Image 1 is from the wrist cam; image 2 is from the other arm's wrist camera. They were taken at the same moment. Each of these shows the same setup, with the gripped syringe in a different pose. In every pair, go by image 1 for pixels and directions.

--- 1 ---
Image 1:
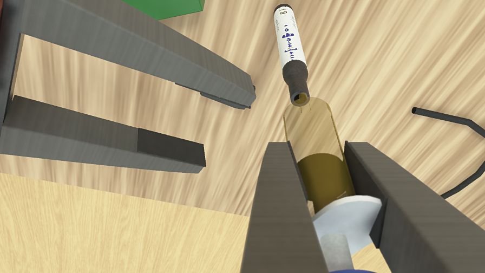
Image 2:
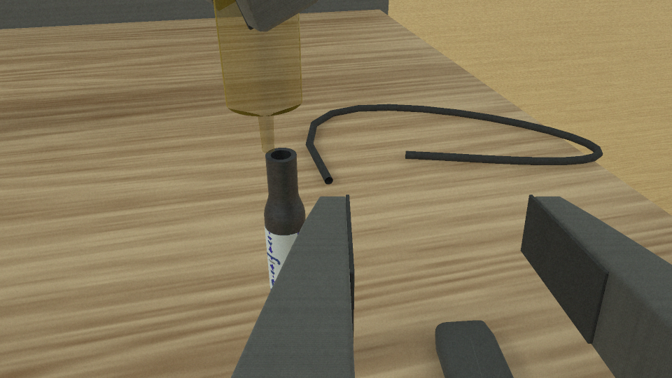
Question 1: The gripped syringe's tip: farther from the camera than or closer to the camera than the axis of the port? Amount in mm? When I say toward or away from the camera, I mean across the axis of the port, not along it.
3 mm closer
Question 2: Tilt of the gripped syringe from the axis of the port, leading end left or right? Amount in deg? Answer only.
0°
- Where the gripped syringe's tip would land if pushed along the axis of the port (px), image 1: (302, 92)
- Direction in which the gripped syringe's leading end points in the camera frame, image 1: [0.00, -0.68, 0.74]

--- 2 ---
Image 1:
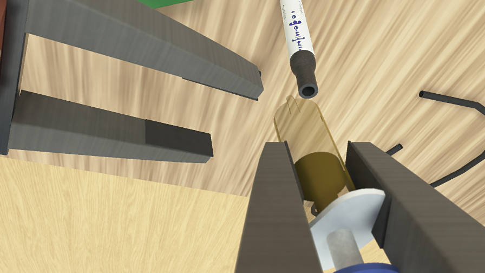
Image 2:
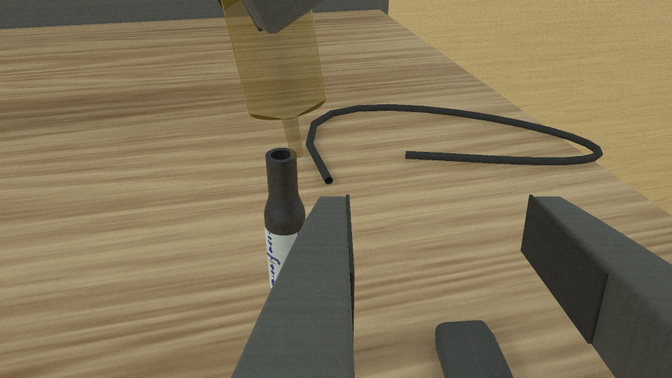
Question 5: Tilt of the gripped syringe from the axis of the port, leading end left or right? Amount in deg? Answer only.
7° left
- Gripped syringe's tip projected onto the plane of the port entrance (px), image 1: (289, 93)
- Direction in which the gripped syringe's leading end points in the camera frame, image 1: [-0.10, -0.65, 0.76]

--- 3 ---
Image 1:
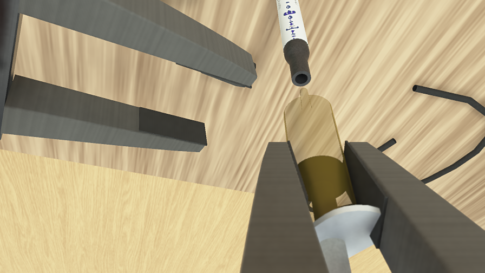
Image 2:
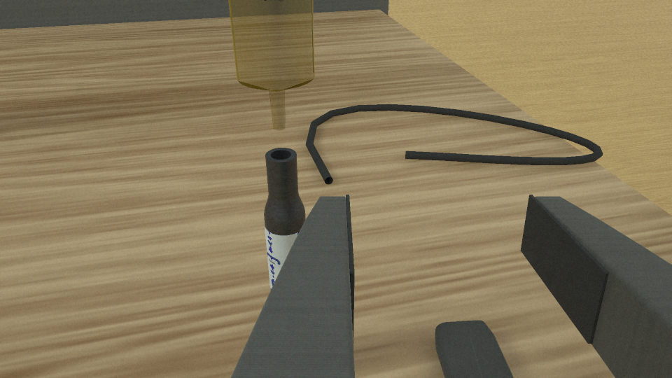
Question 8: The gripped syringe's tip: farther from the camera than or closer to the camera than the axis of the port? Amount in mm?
0 mm
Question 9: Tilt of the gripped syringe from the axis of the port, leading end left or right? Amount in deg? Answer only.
0°
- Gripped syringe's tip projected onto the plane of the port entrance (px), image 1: (301, 78)
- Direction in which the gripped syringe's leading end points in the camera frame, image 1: [0.00, -0.73, 0.69]
